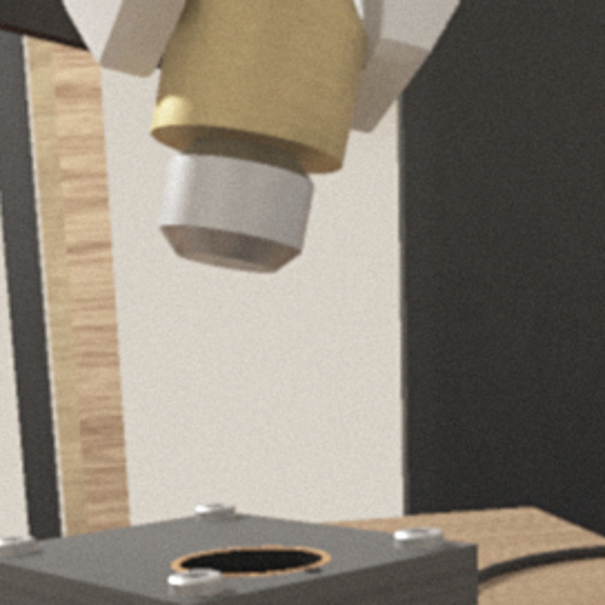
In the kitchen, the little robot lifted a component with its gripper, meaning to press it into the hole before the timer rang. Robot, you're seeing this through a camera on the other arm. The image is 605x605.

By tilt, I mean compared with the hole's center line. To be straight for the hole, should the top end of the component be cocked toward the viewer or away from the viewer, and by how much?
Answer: Toward the viewer, 4°
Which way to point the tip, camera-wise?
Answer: Away from the camera.
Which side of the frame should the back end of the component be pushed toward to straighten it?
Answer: Left
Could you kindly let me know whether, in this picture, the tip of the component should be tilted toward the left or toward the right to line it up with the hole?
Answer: The tip should be tilted toward the right.
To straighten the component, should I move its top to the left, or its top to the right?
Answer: Top to the left
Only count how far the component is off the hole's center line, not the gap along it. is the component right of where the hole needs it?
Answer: no
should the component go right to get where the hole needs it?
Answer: yes
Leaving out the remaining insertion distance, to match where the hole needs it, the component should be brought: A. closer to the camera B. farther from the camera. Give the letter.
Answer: A
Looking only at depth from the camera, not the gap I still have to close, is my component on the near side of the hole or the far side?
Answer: It's on the far side.
